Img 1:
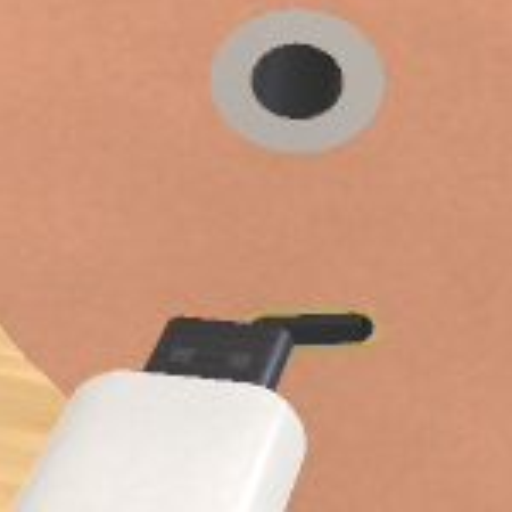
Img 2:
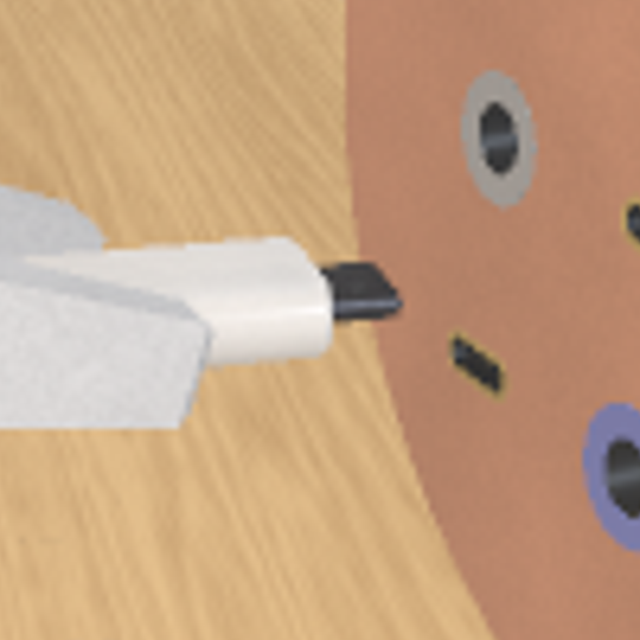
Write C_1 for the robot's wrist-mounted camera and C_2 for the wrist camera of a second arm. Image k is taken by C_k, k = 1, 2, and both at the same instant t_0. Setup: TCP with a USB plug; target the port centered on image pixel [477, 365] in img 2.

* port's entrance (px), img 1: (311, 329)
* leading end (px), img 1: (230, 333)
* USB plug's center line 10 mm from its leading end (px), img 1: (172, 460)
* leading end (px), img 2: (386, 288)
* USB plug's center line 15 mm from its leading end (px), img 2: (216, 303)
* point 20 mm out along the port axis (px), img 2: (273, 405)
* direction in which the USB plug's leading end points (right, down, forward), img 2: [0.95, -0.12, 0.29]
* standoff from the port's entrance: 7 mm
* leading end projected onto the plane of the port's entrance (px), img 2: (459, 275)
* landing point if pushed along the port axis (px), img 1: (247, 252)
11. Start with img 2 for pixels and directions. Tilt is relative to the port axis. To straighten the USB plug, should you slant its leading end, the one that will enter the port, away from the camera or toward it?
away
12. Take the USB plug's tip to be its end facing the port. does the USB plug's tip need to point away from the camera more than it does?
yes
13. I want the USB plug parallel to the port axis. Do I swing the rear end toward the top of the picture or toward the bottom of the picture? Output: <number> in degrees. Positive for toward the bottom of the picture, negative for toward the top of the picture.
5
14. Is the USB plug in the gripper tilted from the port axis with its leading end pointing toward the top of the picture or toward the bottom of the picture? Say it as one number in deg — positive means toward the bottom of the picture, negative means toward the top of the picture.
5
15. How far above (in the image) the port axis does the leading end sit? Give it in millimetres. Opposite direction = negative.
8
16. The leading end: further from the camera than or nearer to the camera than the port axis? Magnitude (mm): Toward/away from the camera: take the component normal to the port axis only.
0 mm
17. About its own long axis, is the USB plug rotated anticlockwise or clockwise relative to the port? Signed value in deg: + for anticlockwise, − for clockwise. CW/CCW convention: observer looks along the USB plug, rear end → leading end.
0
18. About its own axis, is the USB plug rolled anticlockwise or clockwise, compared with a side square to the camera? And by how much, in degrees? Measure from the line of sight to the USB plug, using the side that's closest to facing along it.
Can't tell exactly from this view: probably between 43° clockwise and 12° clockwise. A closer look or another angle would help.
